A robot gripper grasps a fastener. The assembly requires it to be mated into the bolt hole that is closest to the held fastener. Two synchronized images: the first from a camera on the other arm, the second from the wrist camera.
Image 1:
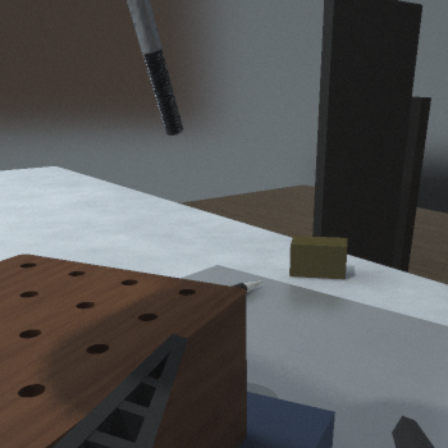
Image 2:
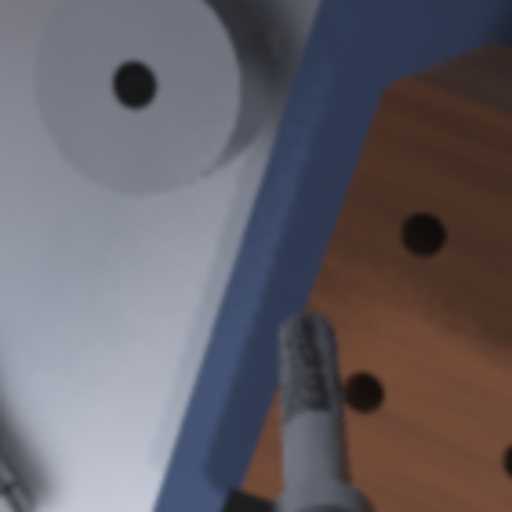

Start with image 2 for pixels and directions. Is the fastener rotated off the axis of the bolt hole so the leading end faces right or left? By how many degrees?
left, 18°

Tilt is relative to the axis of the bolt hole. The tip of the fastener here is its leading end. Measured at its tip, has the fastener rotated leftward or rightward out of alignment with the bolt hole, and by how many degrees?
Leftward, 18°

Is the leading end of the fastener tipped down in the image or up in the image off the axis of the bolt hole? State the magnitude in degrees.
up, 8°

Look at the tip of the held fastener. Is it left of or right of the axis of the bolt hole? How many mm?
left, 0.3 mm
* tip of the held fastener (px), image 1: (175, 132)
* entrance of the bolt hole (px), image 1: (187, 292)
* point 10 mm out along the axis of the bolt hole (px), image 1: (185, 259)
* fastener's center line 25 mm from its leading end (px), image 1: (144, 24)
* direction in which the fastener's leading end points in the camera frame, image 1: [0.15, 0.71, 0.69]
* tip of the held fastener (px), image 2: (307, 336)
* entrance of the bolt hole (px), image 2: (423, 235)
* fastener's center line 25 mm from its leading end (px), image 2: (317, 472)
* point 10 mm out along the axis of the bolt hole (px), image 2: (402, 252)
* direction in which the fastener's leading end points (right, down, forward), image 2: [0.01, -0.45, 0.89]
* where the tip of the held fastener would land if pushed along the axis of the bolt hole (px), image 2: (420, 241)
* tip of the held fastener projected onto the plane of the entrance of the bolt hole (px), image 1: (184, 291)

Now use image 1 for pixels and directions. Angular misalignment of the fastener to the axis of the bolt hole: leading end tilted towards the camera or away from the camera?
away

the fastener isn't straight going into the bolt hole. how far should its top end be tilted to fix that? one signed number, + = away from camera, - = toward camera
+16°

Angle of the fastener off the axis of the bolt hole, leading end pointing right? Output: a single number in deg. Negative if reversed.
12
